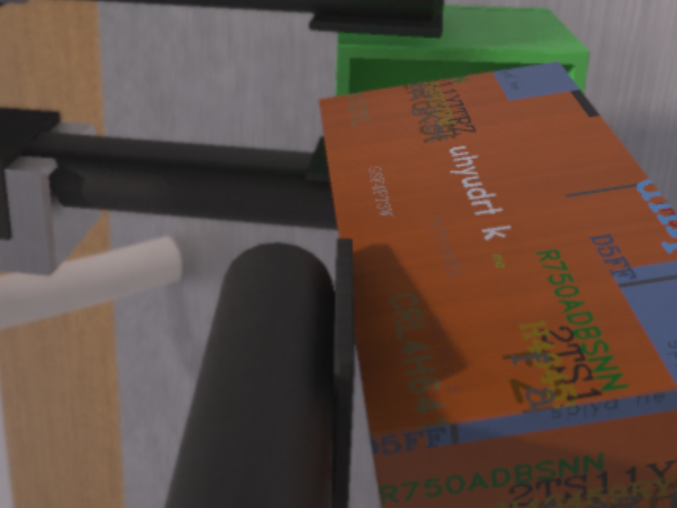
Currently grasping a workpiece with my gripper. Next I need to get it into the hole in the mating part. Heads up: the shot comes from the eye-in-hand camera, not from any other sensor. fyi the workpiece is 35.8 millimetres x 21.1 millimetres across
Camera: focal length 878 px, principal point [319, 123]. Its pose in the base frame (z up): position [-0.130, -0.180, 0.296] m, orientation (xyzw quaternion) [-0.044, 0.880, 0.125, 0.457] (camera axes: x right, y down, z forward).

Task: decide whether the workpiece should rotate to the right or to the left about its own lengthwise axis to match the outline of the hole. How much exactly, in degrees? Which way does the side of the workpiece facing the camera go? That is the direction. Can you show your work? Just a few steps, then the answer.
Across its tip, its midline runs from [328, 159] to [559, 123]
Matched to the hole, that would run from [327, 142] to [557, 140]
So it's rolled about 10° to the left
Answer: right, 10°

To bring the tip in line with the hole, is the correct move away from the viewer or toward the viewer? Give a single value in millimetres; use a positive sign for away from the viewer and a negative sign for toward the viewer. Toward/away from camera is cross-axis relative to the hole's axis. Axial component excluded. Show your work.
Tip at [443, 141], hole at [457, 124]
Gap along the axis ≈ 12.6 mm
Pushed straight in, it lands at [435, 113]
Its miss has a component of 17.1 px toward the viewer
Scale that way ≈ 5.58 px/mm
Offset = 17.1 / 5.58 = 3.1 mm
Answer: +3.1

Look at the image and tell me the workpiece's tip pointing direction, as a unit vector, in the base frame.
[0.83, -0.22, -0.52]

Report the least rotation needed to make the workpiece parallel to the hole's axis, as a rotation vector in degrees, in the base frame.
[5, 5, 5]

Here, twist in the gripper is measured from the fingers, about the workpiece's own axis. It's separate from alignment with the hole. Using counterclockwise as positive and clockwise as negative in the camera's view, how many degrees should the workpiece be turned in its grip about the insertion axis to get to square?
-9°

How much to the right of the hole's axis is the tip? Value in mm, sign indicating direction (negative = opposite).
-2.9

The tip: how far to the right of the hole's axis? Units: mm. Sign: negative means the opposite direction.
-2.9

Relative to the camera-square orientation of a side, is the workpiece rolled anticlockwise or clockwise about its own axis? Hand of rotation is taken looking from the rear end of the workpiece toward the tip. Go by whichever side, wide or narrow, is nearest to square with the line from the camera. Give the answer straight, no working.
clockwise

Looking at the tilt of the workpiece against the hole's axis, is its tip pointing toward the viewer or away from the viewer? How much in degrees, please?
toward, 8°
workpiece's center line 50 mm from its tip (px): [536, 374]
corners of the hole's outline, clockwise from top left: [349, 57], [575, 64], [559, 187], [345, 180]
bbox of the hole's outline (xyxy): [345, 57, 575, 187]
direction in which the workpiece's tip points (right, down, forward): [-0.07, -0.46, 0.89]
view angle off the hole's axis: 22°
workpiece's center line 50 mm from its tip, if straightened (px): [496, 328]
